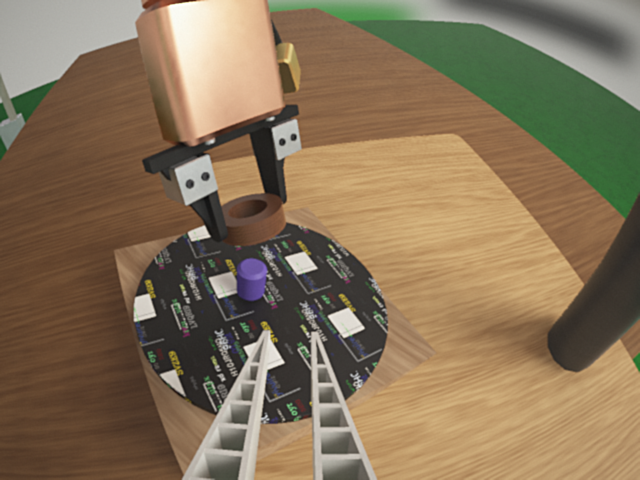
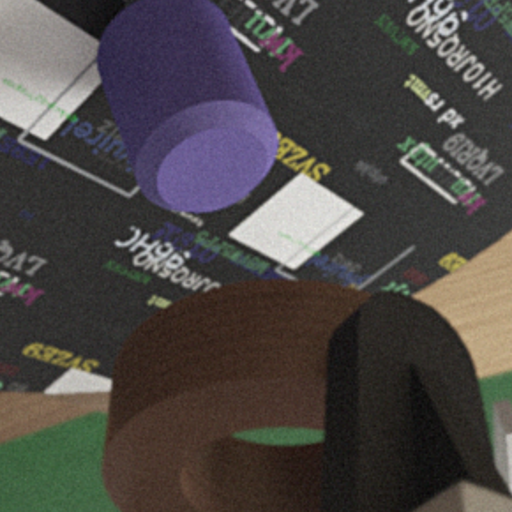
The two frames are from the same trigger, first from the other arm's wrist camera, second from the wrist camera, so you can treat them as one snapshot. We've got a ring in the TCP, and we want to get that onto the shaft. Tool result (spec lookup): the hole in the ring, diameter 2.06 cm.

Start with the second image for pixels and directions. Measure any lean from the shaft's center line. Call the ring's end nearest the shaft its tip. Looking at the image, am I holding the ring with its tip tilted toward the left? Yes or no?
No

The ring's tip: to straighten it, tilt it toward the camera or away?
Toward, by 10°.

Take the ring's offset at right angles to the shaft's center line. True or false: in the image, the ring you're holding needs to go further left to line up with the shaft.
False

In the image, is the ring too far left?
Yes

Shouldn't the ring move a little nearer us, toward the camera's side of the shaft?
Yes

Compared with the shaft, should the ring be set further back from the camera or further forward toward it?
Further forward

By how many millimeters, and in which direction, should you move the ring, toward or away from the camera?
1.3 mm toward the camera
